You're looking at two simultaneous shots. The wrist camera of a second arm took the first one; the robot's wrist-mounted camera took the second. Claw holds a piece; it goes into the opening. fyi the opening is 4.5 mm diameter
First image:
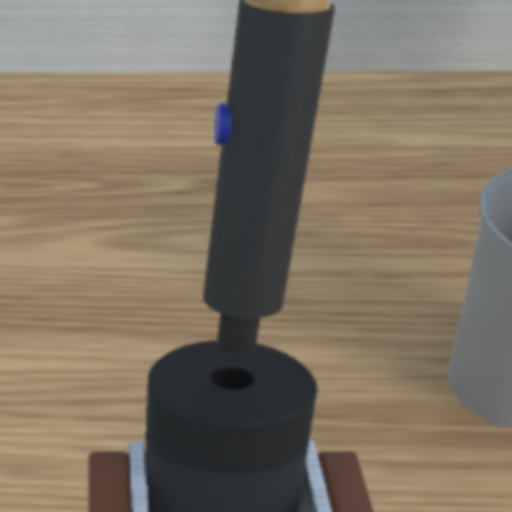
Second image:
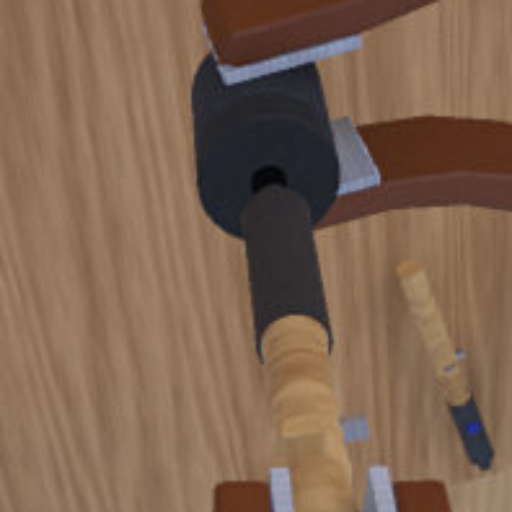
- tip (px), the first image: (236, 344)
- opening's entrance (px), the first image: (232, 378)
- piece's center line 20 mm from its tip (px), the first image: (266, 142)
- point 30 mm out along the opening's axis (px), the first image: (262, 70)
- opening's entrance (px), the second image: (268, 182)
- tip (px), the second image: (273, 198)
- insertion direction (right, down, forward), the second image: [-0.02, -0.68, 0.74]
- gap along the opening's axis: 4.0 mm
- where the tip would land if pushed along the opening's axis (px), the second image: (270, 181)
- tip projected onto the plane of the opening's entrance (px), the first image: (232, 379)

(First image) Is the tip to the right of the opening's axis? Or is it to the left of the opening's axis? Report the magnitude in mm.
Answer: 0.1 mm right

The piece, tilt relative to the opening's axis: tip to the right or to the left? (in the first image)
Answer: left

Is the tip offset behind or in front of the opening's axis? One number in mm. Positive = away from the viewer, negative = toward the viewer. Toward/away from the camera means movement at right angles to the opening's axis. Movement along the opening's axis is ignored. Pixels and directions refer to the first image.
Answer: -0.2

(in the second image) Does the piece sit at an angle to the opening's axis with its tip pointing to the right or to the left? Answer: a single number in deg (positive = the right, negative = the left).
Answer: 0.0
